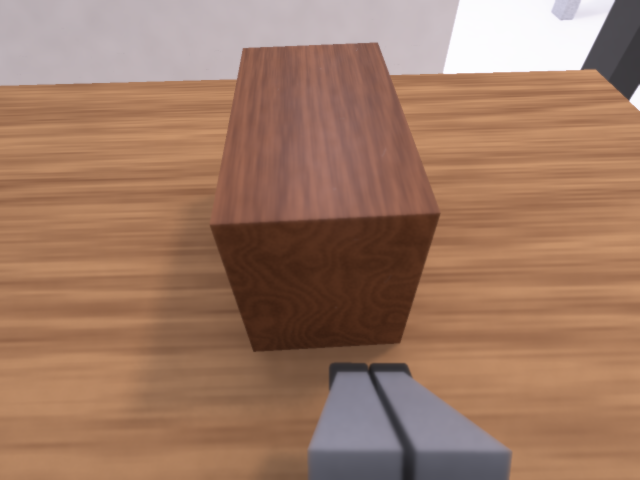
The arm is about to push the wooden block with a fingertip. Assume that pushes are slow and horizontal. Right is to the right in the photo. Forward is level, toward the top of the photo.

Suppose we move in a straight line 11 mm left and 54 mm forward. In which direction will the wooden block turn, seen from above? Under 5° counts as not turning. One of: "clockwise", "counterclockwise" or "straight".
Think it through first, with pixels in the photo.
The push goes from (368, 377) to (324, 222).
In the photo, it goes mostly up.
The center of mass is at (318, 190).
The push's line passes through the center of mass.
Pushing up, through the center of mass, slides it with almost no turn.
Answer: straight

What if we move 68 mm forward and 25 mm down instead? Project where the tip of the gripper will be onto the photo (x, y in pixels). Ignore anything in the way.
(350, 240)

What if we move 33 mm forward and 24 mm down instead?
(355, 311)

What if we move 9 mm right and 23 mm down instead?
(393, 407)
